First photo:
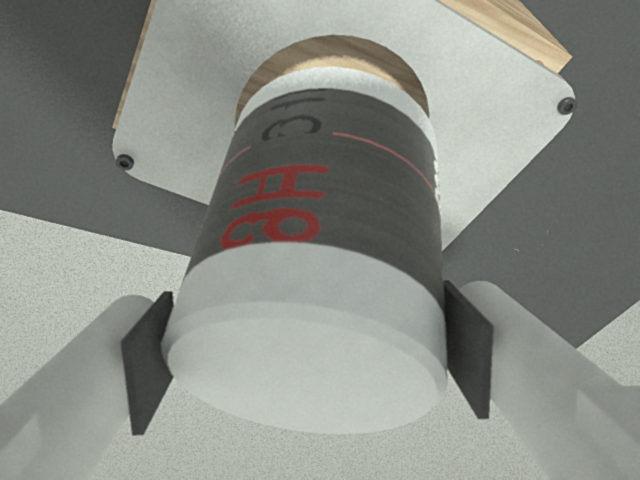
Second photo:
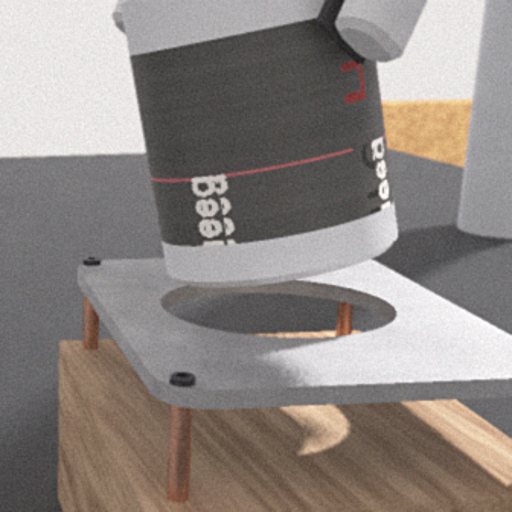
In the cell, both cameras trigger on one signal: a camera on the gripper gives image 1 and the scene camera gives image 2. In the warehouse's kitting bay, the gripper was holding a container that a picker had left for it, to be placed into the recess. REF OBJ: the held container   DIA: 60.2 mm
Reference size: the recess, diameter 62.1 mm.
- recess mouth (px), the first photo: (332, 131)
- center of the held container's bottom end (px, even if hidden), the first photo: (335, 152)
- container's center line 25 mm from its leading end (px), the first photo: (326, 213)
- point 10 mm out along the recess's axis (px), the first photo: (334, 149)
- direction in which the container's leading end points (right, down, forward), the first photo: [0.12, -0.77, 0.62]
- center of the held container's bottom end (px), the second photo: (281, 259)
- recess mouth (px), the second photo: (276, 305)
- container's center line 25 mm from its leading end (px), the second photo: (266, 166)
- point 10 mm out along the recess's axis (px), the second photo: (278, 268)
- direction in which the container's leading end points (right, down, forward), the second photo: [0.20, 0.95, 0.24]
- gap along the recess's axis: 13 mm
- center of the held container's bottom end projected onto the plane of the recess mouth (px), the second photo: (277, 304)
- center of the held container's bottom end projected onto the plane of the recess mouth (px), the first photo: (332, 130)
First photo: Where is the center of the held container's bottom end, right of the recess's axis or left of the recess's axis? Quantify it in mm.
0 mm
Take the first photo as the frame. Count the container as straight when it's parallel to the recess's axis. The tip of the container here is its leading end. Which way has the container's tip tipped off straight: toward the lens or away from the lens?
Toward the lens, by 6°.
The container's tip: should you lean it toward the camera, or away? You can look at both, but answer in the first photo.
away
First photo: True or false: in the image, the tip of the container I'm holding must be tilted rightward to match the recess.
False
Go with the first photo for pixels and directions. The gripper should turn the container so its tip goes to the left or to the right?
So the tip goes to the left.
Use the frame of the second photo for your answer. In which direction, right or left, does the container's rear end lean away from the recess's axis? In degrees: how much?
12 deg left
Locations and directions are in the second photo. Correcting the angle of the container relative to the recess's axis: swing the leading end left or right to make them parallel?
left
